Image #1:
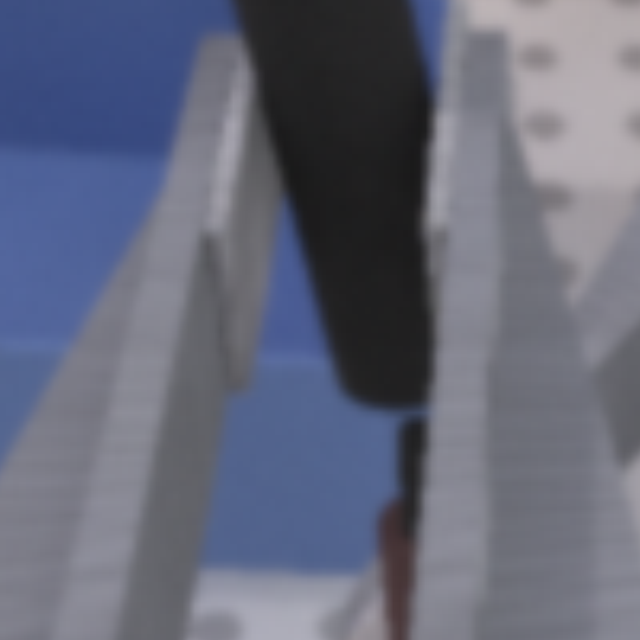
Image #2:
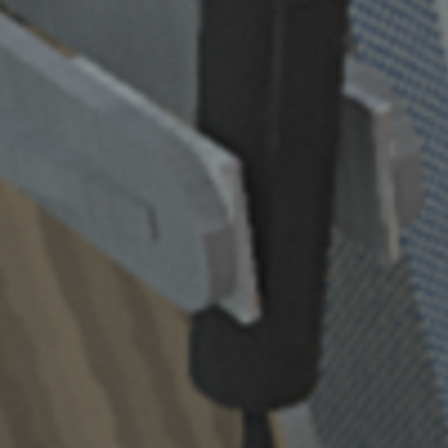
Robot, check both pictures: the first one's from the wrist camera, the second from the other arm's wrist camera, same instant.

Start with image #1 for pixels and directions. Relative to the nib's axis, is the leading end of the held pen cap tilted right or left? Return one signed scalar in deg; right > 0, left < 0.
5.7
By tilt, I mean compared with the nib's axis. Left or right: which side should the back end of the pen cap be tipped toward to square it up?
Right
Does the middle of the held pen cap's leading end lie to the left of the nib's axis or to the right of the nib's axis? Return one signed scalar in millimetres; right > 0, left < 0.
0.6
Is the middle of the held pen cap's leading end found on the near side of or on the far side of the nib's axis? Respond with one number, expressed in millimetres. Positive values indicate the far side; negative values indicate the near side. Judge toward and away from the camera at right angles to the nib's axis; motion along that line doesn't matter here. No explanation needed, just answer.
1.2
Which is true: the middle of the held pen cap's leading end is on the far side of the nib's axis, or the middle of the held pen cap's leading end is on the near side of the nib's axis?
Far side
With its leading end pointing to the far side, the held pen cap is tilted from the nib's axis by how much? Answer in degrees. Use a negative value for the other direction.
-5.3
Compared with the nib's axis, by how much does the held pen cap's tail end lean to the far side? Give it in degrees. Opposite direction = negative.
5.3
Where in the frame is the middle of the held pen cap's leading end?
(415, 364)
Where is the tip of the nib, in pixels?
(415, 427)
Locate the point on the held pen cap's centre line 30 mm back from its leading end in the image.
(327, 19)
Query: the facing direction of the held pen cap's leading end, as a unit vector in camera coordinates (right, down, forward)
[0.16, 0.84, 0.51]
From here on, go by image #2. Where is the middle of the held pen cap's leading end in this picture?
(253, 377)
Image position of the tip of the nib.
(255, 416)
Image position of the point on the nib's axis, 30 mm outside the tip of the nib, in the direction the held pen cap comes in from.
(223, 117)
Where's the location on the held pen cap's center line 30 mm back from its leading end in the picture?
(271, 67)
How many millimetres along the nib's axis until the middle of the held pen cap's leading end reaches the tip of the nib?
5.1 mm
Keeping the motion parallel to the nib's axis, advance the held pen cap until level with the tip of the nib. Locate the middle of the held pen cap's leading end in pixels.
(258, 424)
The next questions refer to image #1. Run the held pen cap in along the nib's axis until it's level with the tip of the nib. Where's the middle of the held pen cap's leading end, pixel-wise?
(422, 415)
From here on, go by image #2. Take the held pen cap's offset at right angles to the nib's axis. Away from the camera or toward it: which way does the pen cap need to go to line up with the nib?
away
